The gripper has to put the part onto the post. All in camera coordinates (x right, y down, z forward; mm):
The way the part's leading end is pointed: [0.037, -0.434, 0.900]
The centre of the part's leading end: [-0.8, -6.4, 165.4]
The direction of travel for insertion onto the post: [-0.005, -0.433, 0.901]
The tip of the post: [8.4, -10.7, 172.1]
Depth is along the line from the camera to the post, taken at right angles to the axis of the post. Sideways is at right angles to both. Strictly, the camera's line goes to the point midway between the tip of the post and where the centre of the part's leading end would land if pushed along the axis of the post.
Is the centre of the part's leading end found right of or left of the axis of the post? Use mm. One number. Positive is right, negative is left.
-9.3
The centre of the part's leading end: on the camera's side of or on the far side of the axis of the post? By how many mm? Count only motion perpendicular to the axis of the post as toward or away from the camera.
Far side, 0.3 mm
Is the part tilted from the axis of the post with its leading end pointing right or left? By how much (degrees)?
Right, 2°
